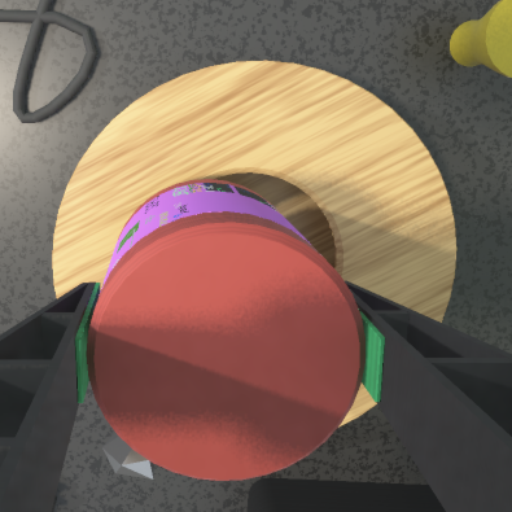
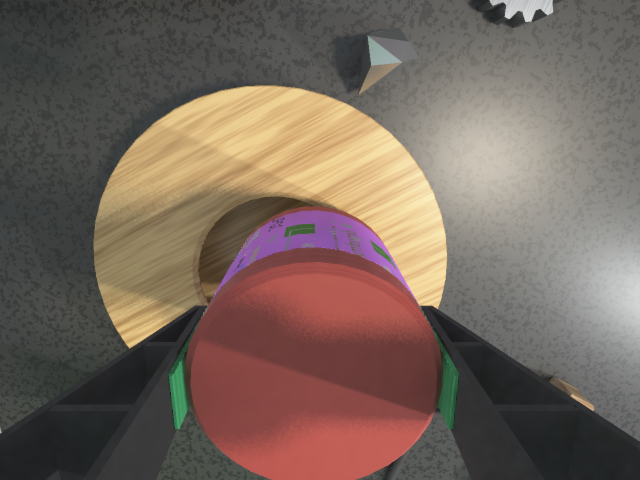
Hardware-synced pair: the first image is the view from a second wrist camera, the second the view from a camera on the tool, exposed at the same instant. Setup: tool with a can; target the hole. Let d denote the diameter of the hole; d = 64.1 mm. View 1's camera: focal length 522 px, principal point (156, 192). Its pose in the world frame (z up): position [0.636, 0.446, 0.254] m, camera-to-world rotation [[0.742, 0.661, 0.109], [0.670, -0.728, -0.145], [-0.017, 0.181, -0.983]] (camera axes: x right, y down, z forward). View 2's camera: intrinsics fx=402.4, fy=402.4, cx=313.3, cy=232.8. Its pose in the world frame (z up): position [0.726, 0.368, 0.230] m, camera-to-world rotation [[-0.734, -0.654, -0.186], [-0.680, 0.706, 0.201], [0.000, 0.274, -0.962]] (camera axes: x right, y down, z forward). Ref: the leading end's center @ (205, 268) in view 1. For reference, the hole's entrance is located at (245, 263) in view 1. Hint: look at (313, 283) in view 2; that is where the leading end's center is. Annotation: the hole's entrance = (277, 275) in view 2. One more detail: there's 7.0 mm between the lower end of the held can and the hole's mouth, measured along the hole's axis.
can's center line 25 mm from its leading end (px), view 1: (211, 296)
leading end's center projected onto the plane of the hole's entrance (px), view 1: (203, 262)
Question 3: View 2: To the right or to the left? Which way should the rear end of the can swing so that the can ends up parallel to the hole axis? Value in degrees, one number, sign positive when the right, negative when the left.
0
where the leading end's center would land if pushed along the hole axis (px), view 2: (313, 276)
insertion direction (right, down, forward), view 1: [0.02, -0.18, 0.98]
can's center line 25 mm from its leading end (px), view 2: (313, 313)
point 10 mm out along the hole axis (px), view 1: (250, 273)
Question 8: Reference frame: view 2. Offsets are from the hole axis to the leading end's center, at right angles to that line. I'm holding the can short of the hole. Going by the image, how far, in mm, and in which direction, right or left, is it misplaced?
14.7 mm, right
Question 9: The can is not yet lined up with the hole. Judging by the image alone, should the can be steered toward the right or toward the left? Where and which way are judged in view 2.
Toward the left
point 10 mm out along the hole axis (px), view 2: (274, 285)
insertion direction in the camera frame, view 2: [0.00, -0.27, 0.96]
